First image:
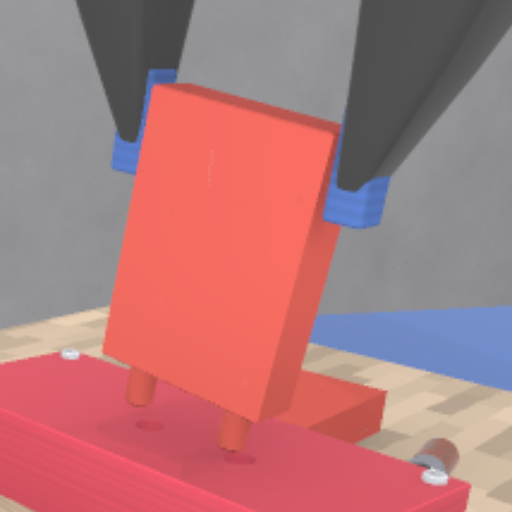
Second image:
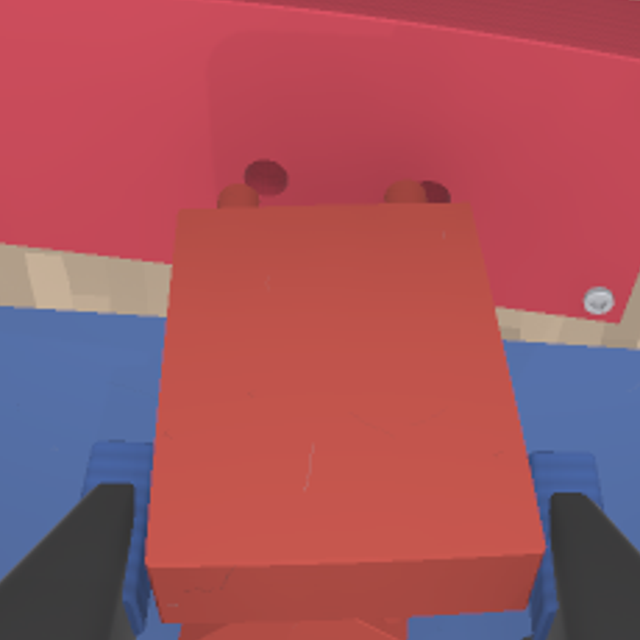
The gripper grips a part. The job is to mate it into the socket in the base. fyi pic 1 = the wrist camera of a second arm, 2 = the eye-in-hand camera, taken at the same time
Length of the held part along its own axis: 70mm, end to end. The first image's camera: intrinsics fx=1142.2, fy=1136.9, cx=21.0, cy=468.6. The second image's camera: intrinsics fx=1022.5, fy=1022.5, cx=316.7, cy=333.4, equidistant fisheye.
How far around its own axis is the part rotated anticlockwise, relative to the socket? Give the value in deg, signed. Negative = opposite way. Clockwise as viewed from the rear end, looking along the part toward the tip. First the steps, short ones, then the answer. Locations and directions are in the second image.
Across its tip, its midline runs from (218, 198) to (424, 193)
Matched to the socket, that would run from (218, 191) to (423, 200)
So it's rolled about 5° anticlockwise
Final answer: 5
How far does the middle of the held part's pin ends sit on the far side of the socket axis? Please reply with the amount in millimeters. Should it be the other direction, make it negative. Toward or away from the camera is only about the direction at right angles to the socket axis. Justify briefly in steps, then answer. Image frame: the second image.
The second image: tip at (321, 195), socket at (347, 188)
The first image: tip at (182, 423), socket at (193, 441)
Let g be the gap along the axis, d the offset away from the second image's camera, and s the offset to the right in the second image
s ≈ -3.8 mm
In the second image it looks 1.6 mm out along the axis: 0.59 g + 0.8 d + 0.02 s = 1.6
In the first image it looks 3.7 mm out along the axis: 0.94 g - 0.26 d - 0.21 s = 3.7
Solving: g = 3.0 mm, d = -0.2 mm
Final answer: -0.2
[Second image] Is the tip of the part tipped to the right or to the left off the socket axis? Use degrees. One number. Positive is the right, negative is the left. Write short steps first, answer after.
Tip at (321, 195)
50 mm back along its center line: (337, 451)
If it were straight, that would be at (281, 447)
The difference has a component of 56.7 px to the right
At about 8.39 px/mm, that's 56.7 / 8.39 = 6.8 mm
Its rear end leans asin(6.8 / 50) = 8° that way, so its tip points to the left
Final answer: -8
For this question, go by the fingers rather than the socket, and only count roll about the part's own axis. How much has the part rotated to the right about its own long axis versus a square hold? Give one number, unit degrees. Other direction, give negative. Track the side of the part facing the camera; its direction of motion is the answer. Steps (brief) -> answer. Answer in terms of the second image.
Across its tip, its midline runs from (218, 198) to (424, 193)
Square in the fingers, that would run from (218, 198) to (424, 193)
So it's rolled about 0°
Final answer: 0
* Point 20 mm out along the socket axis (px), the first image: (203, 355)
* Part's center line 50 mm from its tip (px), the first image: (234, 204)
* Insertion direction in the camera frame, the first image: [-0.05, 0.93, 0.37]
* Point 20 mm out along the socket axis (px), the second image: (336, 271)
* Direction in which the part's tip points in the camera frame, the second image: [-0.03, -0.71, 0.71]
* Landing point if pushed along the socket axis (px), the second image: (323, 184)
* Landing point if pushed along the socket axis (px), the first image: (181, 436)
